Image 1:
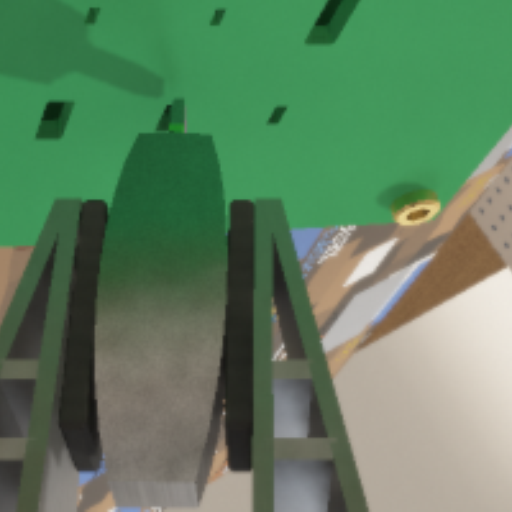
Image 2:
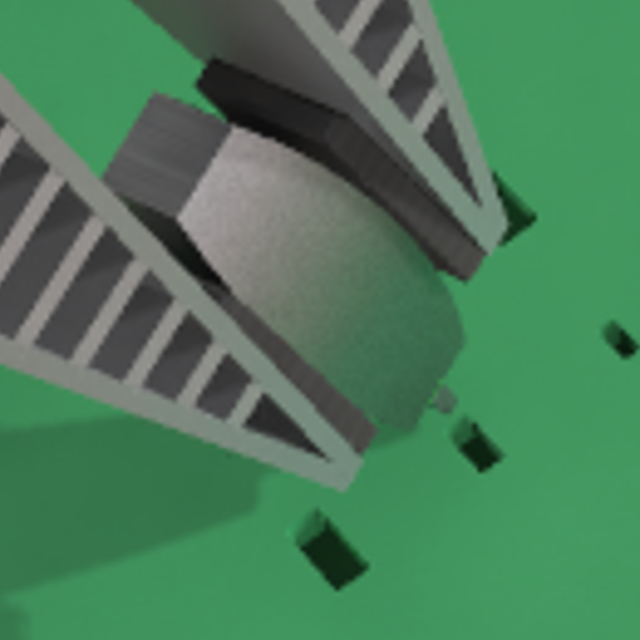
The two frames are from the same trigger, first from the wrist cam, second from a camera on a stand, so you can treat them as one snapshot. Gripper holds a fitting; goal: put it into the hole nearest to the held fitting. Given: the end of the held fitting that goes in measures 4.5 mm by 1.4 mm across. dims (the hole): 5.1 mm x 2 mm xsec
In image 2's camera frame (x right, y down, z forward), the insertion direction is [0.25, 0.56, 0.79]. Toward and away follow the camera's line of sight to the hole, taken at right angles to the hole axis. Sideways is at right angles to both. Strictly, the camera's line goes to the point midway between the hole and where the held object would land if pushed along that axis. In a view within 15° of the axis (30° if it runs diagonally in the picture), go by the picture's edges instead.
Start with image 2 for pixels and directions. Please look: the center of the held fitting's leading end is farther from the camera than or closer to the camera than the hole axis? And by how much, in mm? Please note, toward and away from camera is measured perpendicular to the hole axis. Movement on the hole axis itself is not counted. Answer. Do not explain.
farther, 3.8 mm
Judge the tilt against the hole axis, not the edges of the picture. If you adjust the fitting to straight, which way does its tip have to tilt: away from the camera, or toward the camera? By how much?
Toward the camera, 6 degrees
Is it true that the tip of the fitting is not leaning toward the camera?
Yes
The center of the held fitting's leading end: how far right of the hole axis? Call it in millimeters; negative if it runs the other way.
-1.0
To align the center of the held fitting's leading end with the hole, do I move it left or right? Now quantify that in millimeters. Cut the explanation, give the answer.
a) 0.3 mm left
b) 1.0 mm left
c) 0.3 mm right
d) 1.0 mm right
d
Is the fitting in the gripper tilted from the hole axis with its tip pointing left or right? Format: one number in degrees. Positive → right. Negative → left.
+12
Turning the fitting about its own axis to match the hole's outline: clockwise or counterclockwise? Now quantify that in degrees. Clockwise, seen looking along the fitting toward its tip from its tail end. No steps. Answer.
clockwise, 19°
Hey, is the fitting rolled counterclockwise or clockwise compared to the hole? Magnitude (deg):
counterclockwise, 19°
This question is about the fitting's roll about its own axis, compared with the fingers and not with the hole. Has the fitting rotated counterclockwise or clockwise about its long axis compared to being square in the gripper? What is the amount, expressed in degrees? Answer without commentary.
0°
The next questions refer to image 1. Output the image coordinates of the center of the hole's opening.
[169, 118]
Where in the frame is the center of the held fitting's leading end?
[179, 107]
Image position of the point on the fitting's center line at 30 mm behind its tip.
[159, 414]
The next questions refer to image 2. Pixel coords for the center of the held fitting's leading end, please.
[435, 402]
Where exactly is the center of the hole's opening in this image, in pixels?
[473, 443]
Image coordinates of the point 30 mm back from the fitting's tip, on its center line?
[215, 200]
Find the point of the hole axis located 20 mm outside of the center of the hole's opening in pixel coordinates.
[377, 257]
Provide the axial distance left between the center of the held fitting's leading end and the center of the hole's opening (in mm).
1.2 mm
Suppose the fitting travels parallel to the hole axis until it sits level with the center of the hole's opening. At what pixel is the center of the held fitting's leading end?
[441, 412]
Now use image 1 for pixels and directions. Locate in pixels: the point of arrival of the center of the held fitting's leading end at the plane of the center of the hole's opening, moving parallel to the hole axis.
[177, 96]
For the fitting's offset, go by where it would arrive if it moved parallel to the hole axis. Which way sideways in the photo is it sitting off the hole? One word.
right
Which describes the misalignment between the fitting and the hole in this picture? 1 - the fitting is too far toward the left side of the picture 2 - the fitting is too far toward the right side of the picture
2
